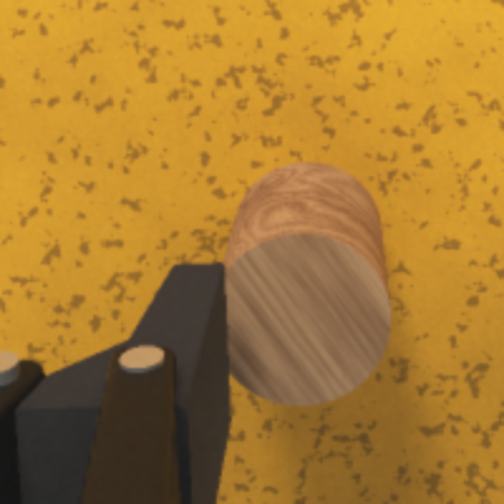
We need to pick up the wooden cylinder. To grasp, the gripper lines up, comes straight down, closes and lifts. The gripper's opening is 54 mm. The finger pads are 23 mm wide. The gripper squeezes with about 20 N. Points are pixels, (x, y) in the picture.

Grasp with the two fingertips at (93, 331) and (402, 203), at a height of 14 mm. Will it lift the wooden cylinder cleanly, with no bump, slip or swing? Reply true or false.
true
